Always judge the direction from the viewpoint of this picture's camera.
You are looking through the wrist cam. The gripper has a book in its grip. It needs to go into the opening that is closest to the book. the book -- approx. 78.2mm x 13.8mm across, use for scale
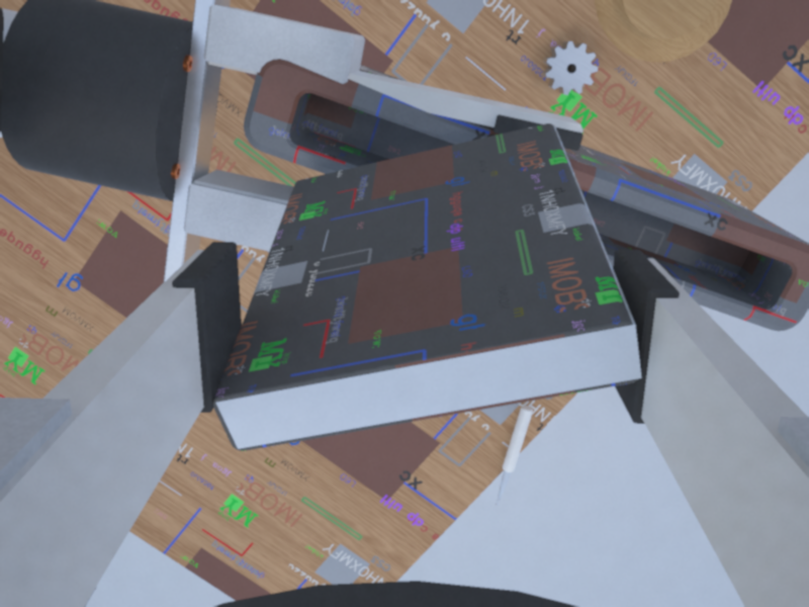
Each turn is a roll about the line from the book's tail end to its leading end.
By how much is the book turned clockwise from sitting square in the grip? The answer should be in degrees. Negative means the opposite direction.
-14
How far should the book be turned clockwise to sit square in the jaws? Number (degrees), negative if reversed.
14
